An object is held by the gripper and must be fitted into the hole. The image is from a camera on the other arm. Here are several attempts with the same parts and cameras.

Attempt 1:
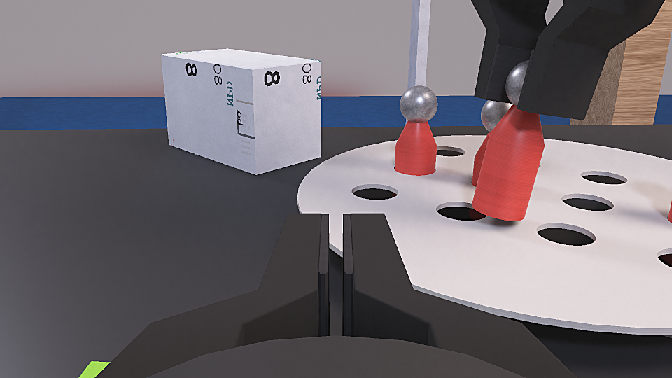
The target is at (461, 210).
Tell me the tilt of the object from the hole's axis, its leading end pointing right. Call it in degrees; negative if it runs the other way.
-8
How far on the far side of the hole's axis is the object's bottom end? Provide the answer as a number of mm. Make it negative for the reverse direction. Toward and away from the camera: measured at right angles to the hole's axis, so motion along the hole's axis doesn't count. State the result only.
-8.3
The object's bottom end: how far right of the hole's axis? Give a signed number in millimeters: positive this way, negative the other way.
13.2
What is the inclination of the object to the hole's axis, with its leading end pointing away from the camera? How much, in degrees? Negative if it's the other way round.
-6
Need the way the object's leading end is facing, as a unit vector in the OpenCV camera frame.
[-0.18, 0.95, 0.26]

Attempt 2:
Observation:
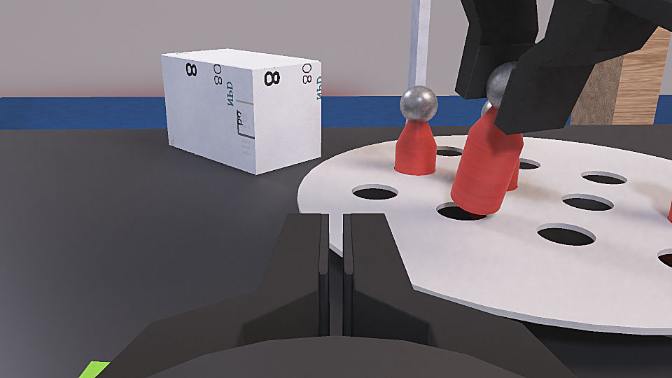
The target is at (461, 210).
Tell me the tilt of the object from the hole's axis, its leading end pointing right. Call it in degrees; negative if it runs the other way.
-10
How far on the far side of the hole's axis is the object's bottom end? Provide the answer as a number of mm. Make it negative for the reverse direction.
-2.5
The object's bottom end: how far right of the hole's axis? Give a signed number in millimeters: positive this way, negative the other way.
4.6
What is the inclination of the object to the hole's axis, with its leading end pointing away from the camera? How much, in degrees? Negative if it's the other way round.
14
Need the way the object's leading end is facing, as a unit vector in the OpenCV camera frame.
[-0.13, 0.80, 0.58]

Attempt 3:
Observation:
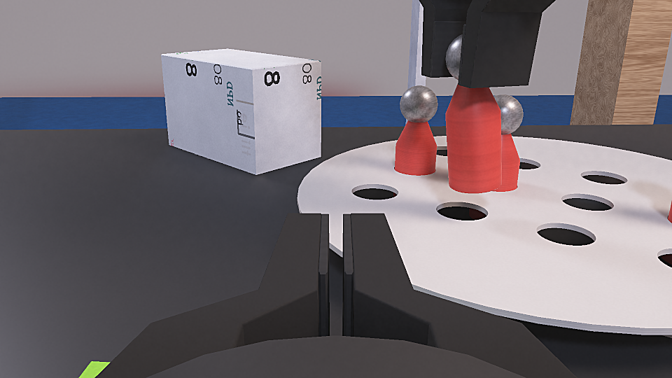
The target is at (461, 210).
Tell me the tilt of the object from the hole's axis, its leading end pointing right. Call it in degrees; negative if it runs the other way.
7
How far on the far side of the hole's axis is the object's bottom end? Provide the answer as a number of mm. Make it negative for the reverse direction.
-4.3
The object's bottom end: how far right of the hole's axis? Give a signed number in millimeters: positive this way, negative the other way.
4.0
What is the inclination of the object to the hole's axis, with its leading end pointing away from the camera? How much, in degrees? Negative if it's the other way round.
2
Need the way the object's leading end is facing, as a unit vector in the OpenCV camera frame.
[0.11, 0.94, 0.33]

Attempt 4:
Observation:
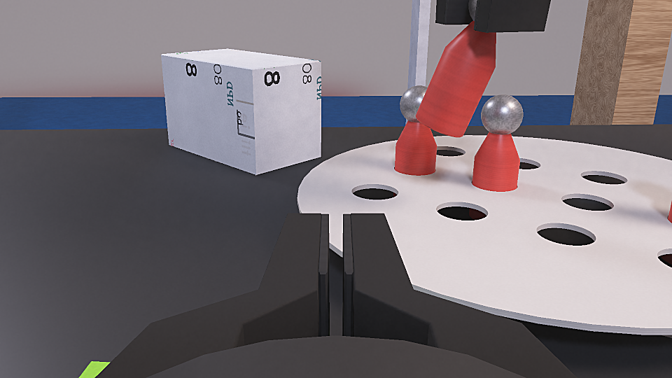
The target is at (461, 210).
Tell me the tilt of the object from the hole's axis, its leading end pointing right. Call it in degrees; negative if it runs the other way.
-20
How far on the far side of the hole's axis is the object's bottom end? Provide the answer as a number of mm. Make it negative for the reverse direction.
1.2
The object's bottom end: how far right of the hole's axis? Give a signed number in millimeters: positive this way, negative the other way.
-11.3
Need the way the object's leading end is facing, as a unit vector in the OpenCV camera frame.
[-0.34, 0.86, 0.37]

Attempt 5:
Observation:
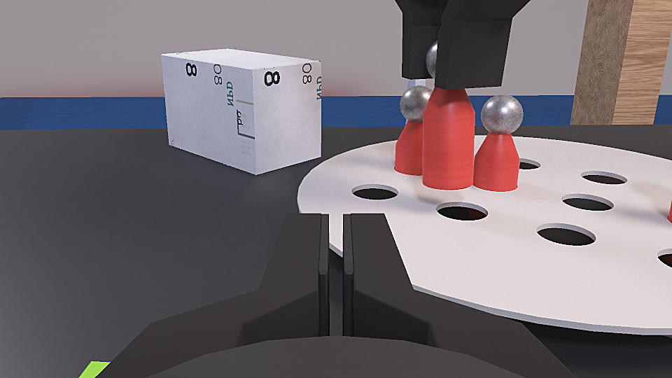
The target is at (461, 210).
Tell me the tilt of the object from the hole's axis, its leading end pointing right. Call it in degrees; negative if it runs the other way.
4
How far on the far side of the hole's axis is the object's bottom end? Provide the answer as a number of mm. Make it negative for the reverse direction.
1.2
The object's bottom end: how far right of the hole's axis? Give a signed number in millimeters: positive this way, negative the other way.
-6.4
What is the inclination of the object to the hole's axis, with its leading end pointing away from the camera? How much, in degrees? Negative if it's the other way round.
-4
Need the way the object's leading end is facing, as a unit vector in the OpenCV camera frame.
[0.03, 0.97, 0.25]

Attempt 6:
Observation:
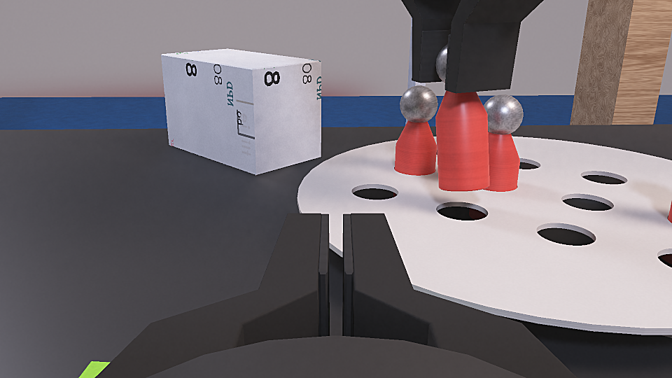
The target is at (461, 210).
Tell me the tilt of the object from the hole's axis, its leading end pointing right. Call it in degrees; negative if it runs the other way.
7
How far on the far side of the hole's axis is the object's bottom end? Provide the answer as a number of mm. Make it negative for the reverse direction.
1.9
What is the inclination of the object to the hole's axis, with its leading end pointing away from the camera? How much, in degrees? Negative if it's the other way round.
-9
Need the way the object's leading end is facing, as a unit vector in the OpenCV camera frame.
[0.07, 0.99, 0.16]

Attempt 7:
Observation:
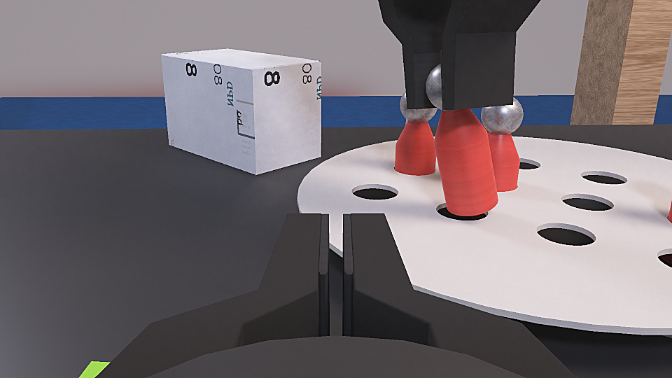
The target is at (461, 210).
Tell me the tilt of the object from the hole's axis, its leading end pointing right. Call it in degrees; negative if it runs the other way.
14
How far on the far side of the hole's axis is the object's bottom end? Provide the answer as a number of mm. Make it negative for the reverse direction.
-3.2
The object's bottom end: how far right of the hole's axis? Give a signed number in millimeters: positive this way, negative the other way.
3.7
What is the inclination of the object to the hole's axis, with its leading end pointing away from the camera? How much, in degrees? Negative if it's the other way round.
7
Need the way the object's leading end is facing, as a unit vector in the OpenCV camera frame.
[0.25, 0.89, 0.38]

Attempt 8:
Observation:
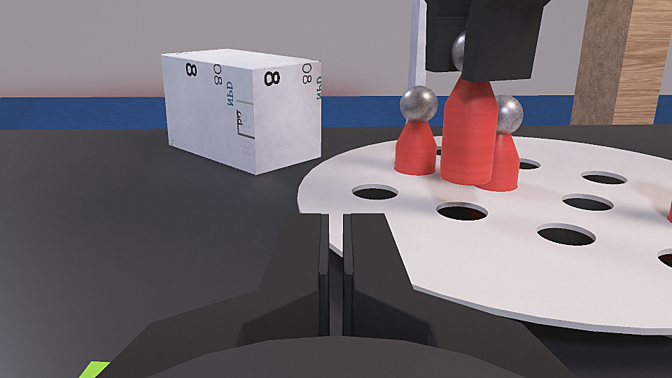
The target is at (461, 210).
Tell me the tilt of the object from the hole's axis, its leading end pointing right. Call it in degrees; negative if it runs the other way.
0
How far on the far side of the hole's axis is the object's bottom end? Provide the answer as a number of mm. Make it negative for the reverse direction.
0.0
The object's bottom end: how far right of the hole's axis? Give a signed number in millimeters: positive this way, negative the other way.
0.0
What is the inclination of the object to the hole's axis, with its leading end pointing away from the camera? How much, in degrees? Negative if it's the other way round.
0
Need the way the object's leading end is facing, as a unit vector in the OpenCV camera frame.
[-0.01, 0.94, 0.33]
